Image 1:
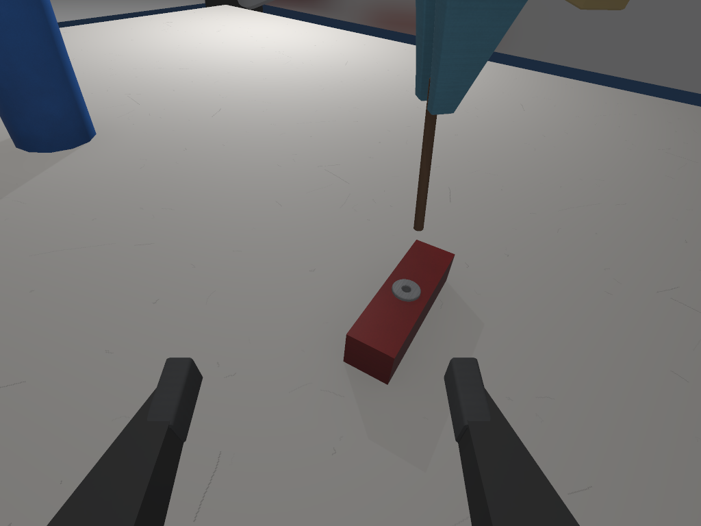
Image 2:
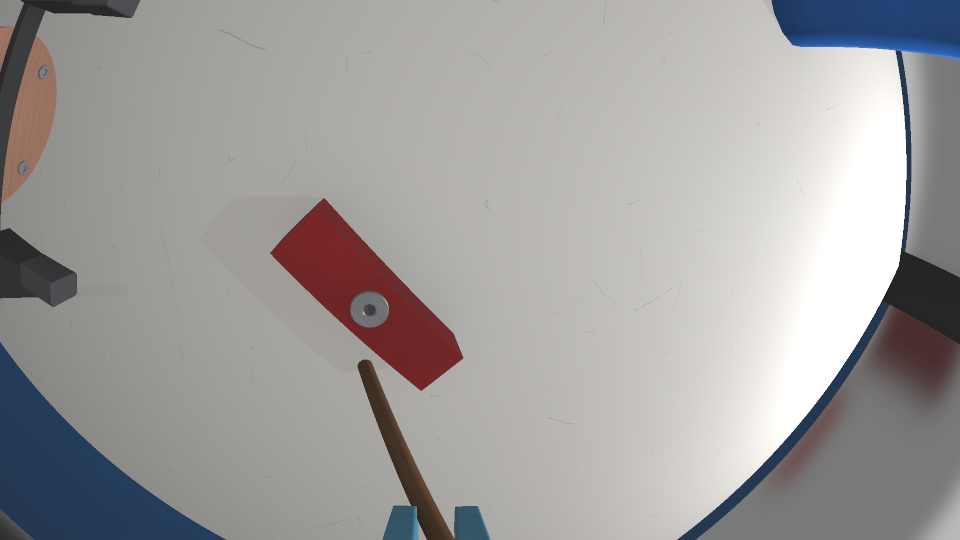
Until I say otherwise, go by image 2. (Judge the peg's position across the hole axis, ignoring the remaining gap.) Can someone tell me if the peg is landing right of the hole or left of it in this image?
It's landing left of it.

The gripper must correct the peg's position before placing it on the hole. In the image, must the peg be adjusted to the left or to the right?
To the right

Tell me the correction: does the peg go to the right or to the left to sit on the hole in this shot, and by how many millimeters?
To the right, 2 millimeters

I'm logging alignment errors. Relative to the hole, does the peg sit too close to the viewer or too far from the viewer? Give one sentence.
It sits too close to the viewer.

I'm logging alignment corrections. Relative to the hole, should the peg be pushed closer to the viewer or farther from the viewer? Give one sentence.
It should be pushed farther from the viewer.

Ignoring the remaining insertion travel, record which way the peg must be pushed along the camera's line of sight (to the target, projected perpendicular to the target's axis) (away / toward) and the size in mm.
Away, 2 mm

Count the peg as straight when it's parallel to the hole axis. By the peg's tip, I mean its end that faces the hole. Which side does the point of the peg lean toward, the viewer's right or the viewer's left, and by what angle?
The viewer's left, 11.7°

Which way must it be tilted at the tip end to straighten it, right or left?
right

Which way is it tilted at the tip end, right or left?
left
